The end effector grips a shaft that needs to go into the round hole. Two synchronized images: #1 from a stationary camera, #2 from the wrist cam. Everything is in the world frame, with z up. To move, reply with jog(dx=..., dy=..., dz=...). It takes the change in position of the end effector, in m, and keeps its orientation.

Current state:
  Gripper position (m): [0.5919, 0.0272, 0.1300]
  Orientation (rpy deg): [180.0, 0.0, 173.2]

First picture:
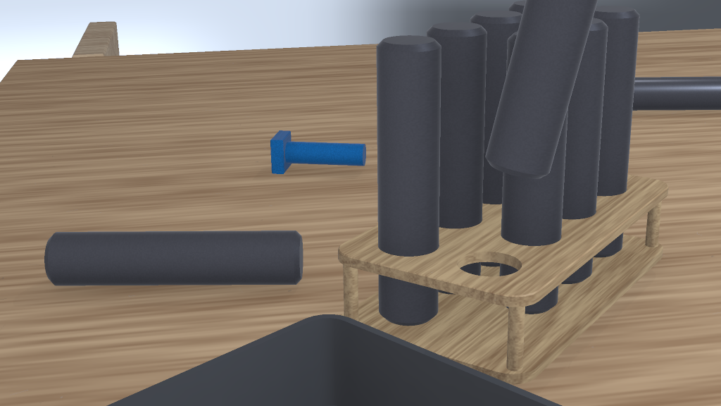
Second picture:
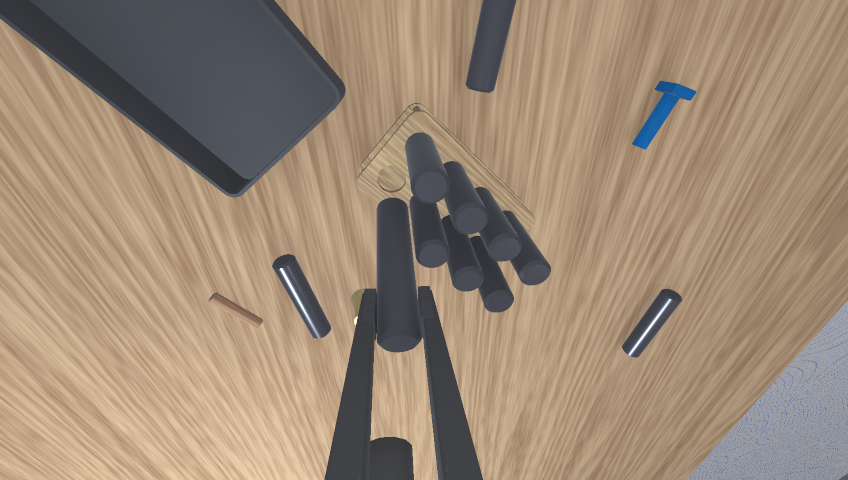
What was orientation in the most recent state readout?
[180.0, 0.0, 173.2]
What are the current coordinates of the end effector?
[0.5919, 0.0272, 0.1300]
